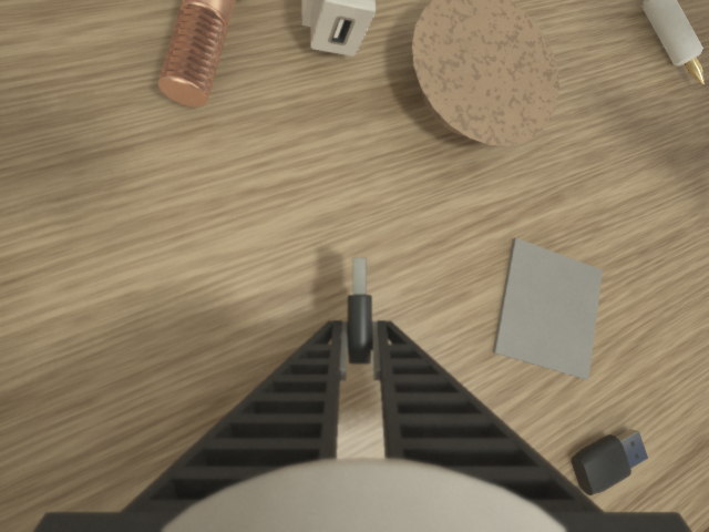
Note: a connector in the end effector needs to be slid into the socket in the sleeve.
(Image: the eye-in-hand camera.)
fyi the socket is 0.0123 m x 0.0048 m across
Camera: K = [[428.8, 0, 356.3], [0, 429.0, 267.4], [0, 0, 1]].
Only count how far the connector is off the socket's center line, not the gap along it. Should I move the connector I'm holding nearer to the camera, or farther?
I should move it nearer.
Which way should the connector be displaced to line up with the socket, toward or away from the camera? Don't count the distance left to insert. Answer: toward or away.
toward
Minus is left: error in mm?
6 mm
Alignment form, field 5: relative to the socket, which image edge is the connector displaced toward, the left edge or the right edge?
Right edge
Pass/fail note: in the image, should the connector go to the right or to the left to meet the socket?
To the left
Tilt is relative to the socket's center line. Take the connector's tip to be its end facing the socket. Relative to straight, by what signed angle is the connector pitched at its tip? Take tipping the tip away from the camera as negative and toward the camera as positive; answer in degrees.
+2°
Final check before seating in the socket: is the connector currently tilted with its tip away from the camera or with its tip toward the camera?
It is tilted with its tip 2° toward the camera.
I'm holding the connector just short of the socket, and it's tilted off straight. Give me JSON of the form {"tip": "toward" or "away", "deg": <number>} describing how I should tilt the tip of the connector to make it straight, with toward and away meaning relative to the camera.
{"tip": "away", "deg": 2}
